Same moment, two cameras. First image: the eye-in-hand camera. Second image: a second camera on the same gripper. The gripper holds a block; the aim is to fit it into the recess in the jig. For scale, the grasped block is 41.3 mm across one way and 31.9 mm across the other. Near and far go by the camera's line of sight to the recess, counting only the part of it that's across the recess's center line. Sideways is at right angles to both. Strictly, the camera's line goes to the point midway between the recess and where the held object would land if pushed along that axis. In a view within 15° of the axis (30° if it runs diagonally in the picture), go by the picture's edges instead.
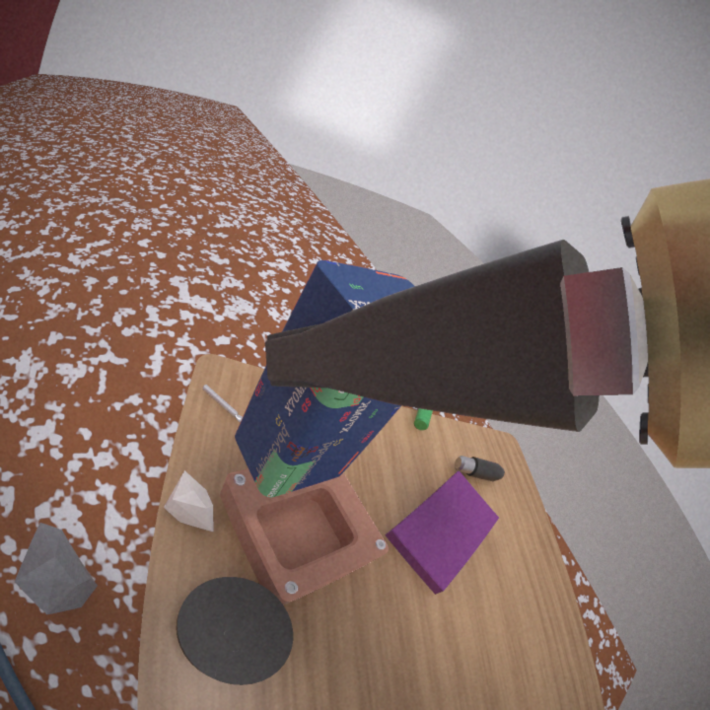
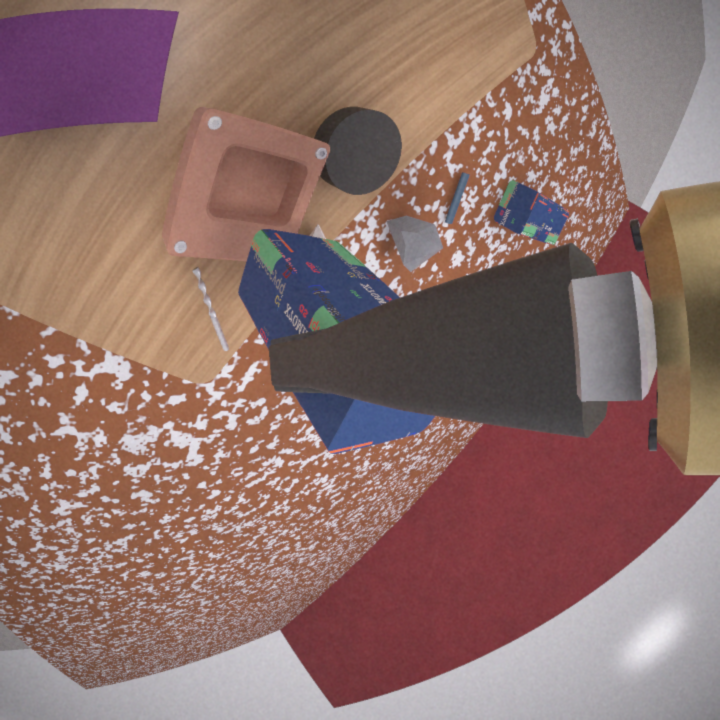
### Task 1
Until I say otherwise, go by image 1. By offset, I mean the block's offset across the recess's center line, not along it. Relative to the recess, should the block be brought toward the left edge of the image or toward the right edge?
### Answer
It should be brought toward the right edge.

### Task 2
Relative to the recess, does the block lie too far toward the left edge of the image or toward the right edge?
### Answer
It lies too far toward the left edge.

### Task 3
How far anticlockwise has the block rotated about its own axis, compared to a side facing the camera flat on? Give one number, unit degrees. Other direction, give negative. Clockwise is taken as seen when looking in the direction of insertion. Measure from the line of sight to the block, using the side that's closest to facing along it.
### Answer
-35

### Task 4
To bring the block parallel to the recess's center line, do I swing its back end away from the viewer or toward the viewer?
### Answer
Toward

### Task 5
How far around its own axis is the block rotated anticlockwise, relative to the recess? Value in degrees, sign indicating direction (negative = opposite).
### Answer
1

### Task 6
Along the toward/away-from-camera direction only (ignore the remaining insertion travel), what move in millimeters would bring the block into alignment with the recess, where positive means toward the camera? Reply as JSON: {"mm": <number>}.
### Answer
{"mm": 3.2}
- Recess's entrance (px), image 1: [308, 525]
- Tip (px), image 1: [290, 454]
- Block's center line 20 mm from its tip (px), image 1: [308, 426]
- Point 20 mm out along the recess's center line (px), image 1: [324, 509]
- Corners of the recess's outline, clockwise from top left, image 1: [253, 507], [327, 484], [358, 539], [285, 572]
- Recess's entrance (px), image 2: [260, 189]
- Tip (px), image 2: [290, 269]
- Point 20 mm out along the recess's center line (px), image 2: [278, 202]
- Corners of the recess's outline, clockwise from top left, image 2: [228, 144], [312, 166], [288, 229], [206, 217]
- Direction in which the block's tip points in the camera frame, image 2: [-0.51, -0.64, 0.58]
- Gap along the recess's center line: 31.8 mm
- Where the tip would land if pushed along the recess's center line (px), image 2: [263, 240]
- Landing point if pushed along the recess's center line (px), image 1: [269, 487]

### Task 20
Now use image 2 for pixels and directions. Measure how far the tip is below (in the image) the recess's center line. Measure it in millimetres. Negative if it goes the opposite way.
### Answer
25.9

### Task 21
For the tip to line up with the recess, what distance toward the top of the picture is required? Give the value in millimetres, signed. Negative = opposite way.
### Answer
25.9

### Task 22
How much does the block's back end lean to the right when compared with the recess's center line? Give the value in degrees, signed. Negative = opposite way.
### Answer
-3

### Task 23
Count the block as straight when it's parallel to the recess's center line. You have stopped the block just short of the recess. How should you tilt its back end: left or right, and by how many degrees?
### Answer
Right, 3°
